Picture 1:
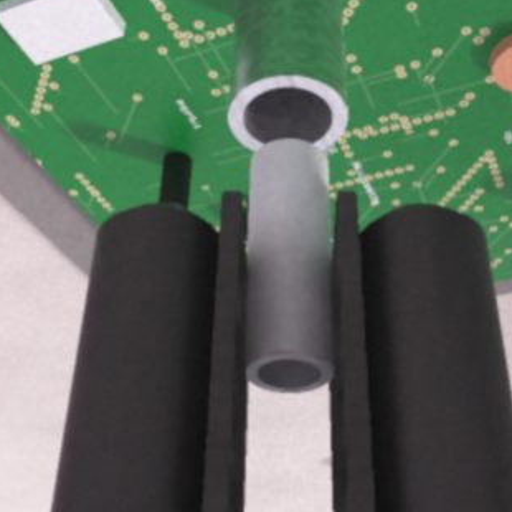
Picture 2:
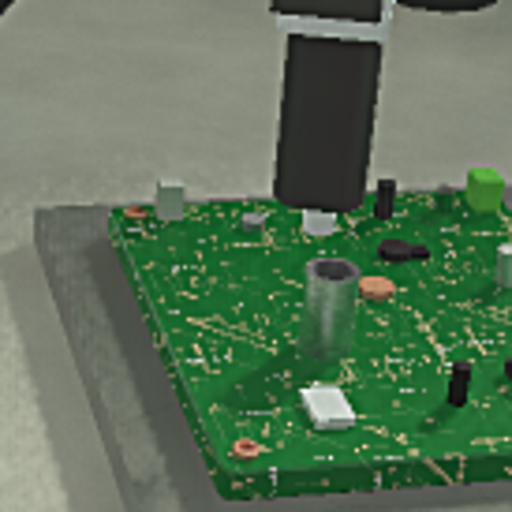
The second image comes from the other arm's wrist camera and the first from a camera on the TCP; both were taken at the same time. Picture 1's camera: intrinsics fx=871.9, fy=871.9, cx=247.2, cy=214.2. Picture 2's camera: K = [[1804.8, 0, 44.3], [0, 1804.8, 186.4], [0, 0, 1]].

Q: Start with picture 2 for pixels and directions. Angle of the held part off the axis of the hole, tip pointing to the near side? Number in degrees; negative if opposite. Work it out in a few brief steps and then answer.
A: Tip at (318, 228)
10 mm back along its center line: (323, 181)
If it were straight, that would be at (323, 181)
The difference has a component of 0.0 px to the near side
At about 2.28 px/mm, that's 0.0 / 2.28 = 0.0 mm
Its back end leans asin(0.0 / 10) = 0° that way
Answer: 0
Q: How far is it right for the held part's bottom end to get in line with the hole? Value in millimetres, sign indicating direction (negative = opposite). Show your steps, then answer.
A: Tip at (318, 228), hole at (333, 270)
Gap along the axis ≈ 8.3 mm
Pushed straight in, it lands at (313, 267)
Its miss has a component of 19.4 px left
Scale that way ≈ 5.31 px/mm
Offset = 19.4 / 5.31 = 3.7 mm
Answer: 3.7
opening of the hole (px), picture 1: (287, 119)
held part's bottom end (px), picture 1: (289, 164)
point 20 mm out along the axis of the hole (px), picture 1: (287, 318)
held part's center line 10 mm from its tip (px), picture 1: (289, 271)
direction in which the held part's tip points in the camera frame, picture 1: [0.03, -0.80, 0.60]
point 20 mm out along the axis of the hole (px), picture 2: (343, 175)
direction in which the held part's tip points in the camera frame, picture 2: [-0.03, 0.90, 0.44]
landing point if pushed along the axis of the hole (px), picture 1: (289, 89)
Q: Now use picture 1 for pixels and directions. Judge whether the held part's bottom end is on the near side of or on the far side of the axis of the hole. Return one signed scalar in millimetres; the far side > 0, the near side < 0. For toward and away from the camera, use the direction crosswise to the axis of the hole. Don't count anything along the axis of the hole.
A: -3.7
